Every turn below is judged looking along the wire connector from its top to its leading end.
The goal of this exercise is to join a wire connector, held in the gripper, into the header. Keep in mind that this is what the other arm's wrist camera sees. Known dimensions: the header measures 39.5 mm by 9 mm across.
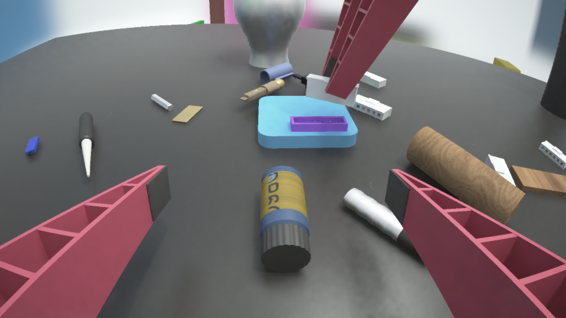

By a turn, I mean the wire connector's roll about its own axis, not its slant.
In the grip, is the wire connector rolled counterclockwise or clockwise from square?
clockwise
